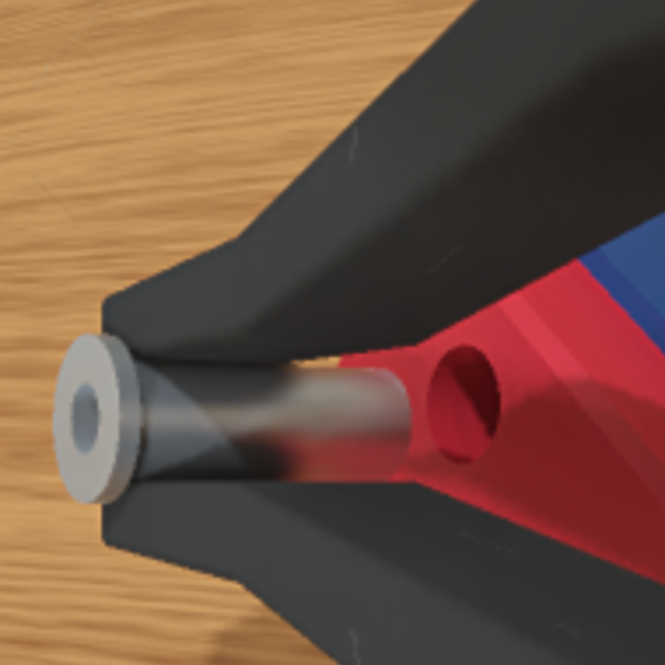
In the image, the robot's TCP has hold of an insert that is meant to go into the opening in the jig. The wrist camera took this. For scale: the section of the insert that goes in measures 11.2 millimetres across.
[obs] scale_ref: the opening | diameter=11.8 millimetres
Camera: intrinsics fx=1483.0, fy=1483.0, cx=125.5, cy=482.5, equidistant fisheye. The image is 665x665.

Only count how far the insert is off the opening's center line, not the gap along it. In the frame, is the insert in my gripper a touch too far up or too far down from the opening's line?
down

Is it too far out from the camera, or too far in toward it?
Too far out from the camera, 5.0 mm.

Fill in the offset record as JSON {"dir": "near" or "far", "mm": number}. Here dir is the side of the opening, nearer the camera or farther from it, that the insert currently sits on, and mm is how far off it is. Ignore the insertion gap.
{"dir": "far", "mm": 5.0}
